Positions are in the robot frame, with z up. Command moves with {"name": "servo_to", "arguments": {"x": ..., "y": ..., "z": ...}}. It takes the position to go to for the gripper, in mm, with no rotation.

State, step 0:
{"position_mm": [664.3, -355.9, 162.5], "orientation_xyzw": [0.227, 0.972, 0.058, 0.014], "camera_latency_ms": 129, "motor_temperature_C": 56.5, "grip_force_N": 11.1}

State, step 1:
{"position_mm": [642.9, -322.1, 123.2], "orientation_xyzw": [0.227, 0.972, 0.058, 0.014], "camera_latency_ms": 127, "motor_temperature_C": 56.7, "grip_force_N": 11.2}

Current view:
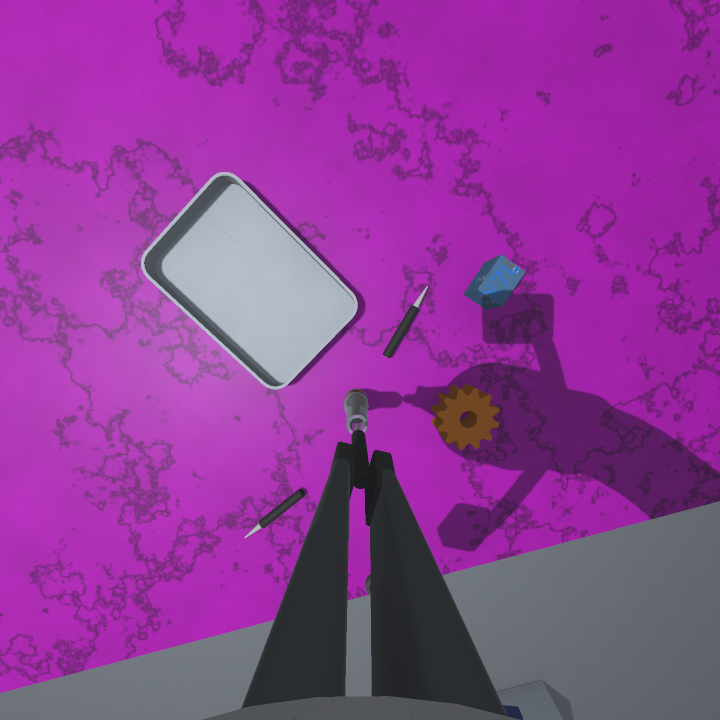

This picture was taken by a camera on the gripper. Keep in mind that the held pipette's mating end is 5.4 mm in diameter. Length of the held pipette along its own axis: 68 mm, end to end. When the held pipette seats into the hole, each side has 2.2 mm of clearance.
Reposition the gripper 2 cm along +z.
{"name": "servo_to", "arguments": {"x": 642.9, "y": -322.1, "z": 143.2}}
